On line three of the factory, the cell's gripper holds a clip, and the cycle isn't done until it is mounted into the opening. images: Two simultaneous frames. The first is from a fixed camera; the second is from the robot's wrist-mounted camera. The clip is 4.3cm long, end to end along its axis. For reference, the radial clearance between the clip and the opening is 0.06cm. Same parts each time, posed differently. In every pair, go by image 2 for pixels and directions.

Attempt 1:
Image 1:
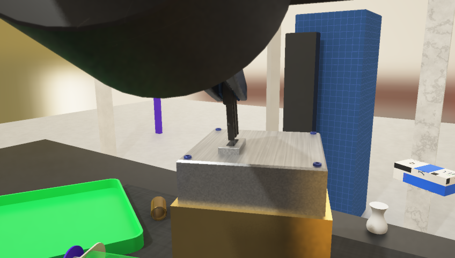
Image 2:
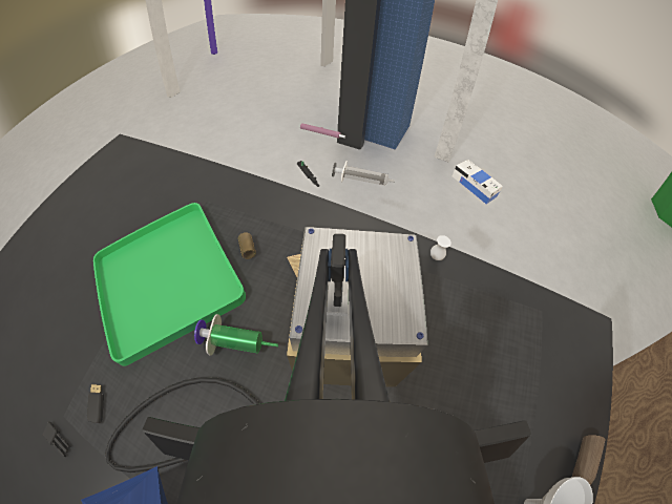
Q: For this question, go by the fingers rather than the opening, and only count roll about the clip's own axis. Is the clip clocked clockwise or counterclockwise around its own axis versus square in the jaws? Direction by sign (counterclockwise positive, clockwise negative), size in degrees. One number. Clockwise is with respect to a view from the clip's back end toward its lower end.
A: -3

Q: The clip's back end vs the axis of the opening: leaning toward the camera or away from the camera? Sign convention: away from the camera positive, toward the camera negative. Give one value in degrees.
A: -4

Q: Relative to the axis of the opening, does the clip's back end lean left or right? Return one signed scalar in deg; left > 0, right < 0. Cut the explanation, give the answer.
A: 2

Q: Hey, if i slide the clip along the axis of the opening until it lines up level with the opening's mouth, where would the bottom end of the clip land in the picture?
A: (338, 287)

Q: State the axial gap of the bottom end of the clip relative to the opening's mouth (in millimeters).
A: 2.5

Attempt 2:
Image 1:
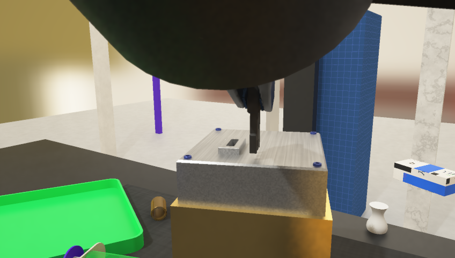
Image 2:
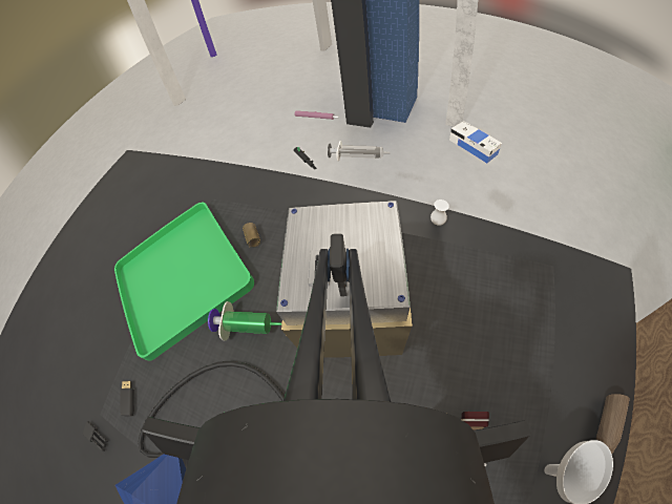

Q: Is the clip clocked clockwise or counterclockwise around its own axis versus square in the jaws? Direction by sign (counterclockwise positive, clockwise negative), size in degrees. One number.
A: 0

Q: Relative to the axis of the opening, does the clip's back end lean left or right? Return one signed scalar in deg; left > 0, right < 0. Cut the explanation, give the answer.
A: 0

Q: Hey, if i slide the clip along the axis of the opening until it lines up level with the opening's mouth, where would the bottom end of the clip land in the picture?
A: (343, 285)

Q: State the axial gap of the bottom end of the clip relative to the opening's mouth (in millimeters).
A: 0.2

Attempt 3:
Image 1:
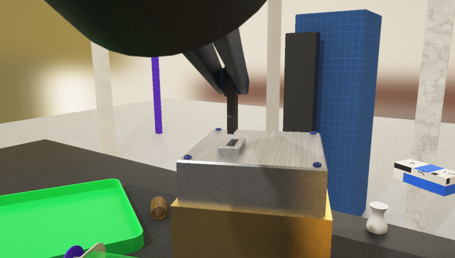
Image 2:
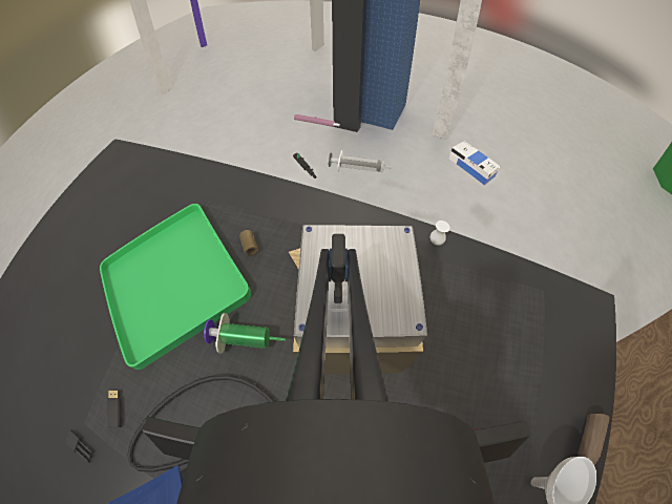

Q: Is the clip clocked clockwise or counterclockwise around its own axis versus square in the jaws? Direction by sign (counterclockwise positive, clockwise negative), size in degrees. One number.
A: 0

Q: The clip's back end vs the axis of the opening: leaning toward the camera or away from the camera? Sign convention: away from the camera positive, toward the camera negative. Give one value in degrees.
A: 0

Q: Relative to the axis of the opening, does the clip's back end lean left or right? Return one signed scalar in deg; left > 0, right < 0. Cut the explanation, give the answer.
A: 0

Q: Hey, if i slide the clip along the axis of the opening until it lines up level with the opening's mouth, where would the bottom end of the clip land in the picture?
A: (338, 290)

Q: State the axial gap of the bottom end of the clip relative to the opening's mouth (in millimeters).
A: 7.5
